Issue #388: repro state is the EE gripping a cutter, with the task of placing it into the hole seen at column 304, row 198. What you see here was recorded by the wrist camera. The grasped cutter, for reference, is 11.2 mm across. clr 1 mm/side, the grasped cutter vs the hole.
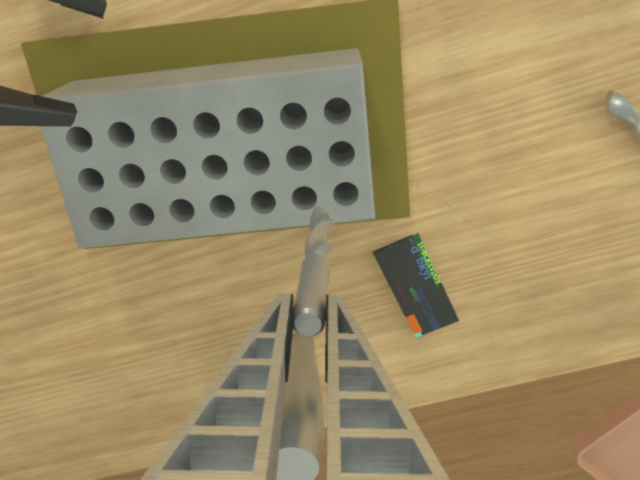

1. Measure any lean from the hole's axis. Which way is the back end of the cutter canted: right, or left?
It's canted left.
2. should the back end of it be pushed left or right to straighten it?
right
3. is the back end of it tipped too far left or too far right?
left
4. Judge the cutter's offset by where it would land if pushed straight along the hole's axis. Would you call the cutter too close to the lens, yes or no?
Yes
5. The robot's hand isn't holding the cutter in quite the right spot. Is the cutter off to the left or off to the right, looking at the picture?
It's off to the right.
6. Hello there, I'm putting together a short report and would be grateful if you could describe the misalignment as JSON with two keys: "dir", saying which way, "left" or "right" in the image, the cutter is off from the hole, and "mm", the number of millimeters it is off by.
{"dir": "right", "mm": 9.6}
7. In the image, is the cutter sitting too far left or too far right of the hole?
Right
